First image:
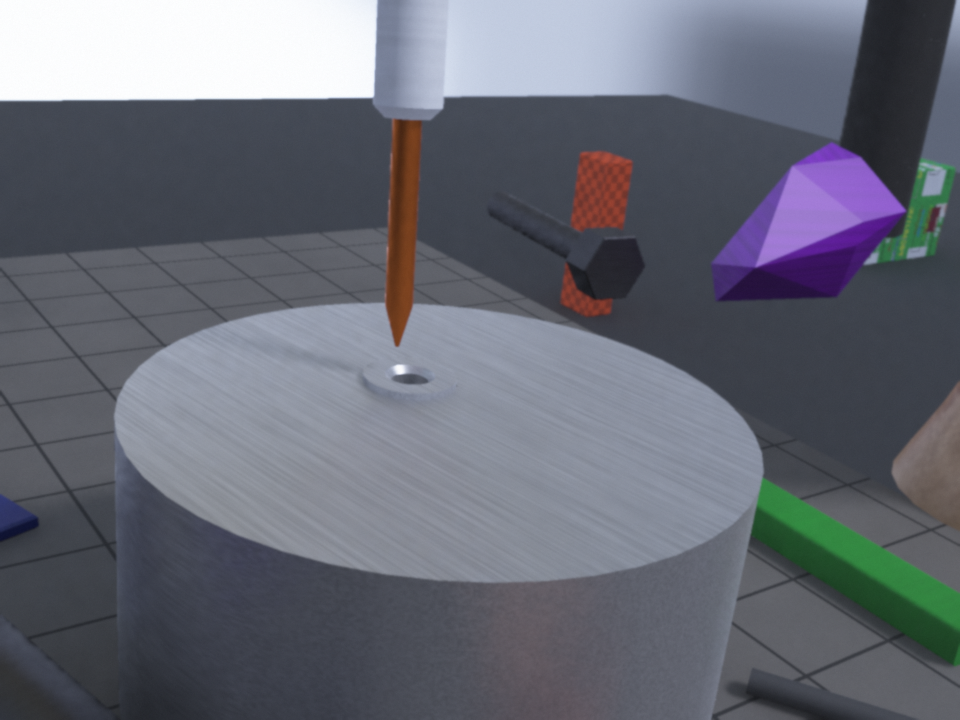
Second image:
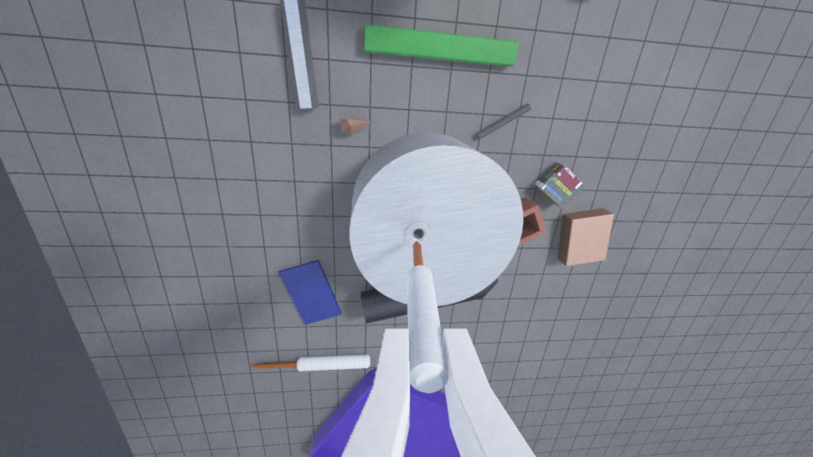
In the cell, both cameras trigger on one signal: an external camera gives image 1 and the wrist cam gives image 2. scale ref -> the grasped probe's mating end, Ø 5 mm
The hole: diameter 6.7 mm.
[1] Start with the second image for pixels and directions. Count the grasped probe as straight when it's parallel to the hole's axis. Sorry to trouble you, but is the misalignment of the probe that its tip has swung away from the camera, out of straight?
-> Yes

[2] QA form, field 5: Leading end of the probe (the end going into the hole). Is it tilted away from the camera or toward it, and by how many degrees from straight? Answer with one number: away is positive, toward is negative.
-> 5°

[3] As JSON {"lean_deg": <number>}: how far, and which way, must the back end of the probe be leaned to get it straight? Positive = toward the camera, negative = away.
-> {"lean_deg": -5}

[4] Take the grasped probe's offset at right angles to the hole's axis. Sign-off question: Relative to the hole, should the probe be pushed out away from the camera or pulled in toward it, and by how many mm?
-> In toward the camera, 0.9 mm

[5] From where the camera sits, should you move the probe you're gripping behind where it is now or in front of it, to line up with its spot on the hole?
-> In front

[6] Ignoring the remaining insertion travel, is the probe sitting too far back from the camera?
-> Yes.

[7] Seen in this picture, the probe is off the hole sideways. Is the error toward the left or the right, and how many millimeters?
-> Toward the left, 2.7 mm

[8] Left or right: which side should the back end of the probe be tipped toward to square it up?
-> Right
